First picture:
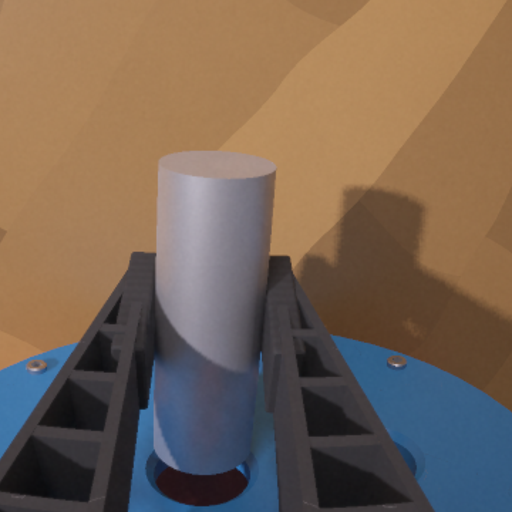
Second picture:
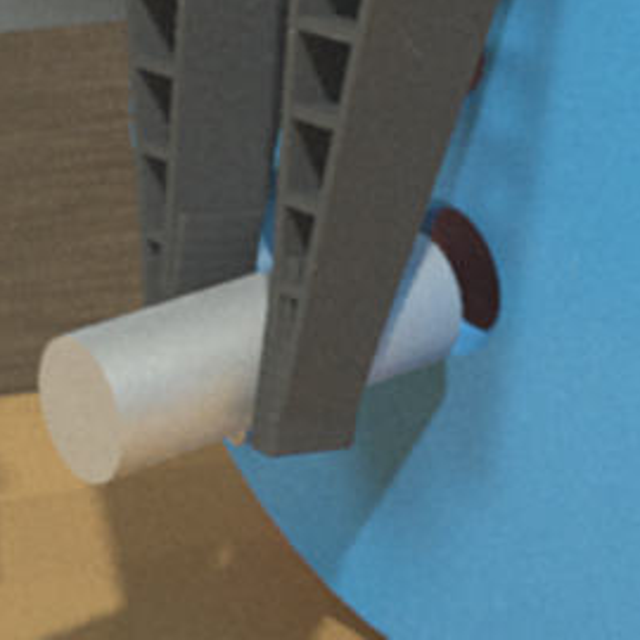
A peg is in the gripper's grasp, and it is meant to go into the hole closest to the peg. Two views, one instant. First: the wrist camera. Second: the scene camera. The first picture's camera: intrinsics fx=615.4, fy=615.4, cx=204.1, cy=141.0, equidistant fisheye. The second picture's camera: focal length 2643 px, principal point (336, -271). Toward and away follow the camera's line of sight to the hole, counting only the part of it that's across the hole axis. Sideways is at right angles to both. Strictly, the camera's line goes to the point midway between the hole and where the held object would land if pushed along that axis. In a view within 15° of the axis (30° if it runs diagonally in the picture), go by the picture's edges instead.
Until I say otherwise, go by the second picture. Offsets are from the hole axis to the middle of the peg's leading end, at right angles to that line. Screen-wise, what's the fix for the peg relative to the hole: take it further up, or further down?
Take it further up on the screen.
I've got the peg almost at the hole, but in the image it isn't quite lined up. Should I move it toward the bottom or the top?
top
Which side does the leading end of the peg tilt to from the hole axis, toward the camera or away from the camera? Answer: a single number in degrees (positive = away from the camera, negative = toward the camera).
-2
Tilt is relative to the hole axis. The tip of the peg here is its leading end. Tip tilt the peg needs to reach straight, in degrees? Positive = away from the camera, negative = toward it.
+2°
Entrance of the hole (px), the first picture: (202, 467)
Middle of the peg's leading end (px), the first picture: (202, 443)
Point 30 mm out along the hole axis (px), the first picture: (203, 370)
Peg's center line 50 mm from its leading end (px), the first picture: (212, 259)
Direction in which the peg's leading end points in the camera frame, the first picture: [-0.04, 0.98, 0.20]
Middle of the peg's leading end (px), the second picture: (416, 294)
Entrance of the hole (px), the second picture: (446, 276)
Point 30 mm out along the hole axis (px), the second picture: (317, 322)
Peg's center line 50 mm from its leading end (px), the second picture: (185, 373)
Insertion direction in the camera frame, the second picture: [0.76, -0.13, 0.64]
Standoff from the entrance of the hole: 7 mm
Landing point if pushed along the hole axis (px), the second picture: (446, 283)
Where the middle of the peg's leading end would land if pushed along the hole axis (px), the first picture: (201, 464)
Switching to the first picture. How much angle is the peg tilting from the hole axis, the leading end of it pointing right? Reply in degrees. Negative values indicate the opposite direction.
-2
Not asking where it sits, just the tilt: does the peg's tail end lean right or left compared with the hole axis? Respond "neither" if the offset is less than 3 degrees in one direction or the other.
neither
